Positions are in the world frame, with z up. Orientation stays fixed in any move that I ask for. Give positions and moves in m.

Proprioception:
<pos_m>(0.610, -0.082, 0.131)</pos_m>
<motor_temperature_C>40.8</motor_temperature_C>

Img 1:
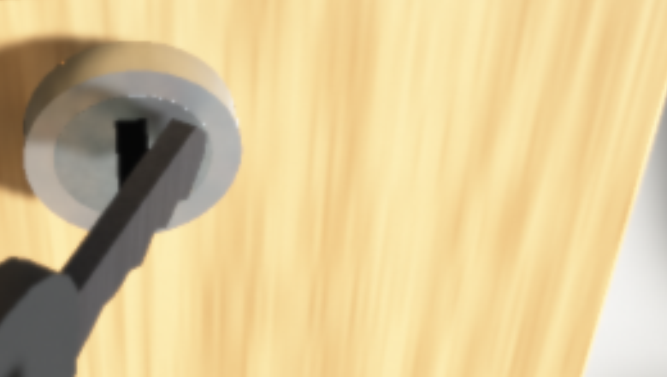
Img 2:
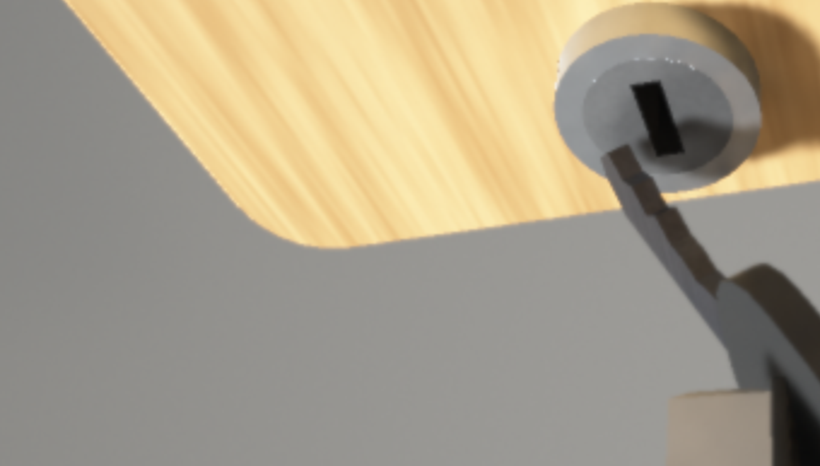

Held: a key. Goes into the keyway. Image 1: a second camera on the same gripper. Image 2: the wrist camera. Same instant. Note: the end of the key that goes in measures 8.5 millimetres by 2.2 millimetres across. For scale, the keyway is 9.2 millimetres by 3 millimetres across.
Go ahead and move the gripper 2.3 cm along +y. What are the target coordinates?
(0.610, -0.059, 0.131)
